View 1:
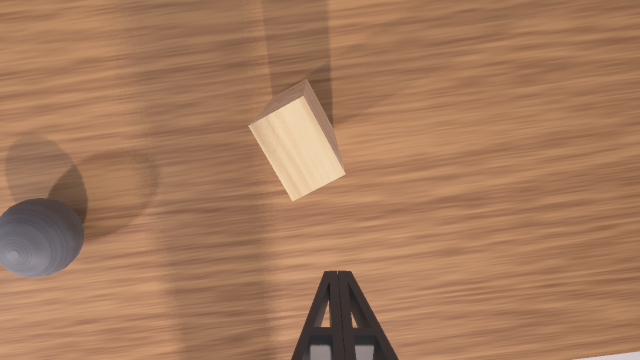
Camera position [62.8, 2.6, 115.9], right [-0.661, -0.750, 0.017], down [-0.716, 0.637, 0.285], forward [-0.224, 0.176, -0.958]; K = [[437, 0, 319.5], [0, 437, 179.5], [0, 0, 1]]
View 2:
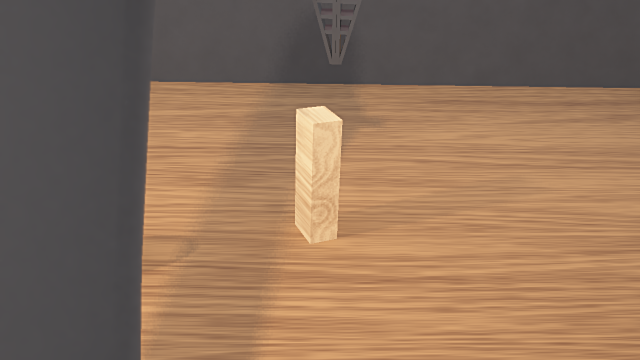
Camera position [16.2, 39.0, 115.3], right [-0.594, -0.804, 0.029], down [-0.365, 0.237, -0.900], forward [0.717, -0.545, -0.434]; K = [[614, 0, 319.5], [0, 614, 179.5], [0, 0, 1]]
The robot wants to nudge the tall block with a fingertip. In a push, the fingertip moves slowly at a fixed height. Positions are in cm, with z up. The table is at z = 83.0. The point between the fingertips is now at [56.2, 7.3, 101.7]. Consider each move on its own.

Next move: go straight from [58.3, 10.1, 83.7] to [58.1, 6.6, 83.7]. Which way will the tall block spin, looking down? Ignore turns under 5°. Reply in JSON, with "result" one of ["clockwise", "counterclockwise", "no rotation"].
{"result": "counterclockwise"}

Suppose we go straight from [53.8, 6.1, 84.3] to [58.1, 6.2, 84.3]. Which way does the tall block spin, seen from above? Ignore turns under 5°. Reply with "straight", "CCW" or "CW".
straight
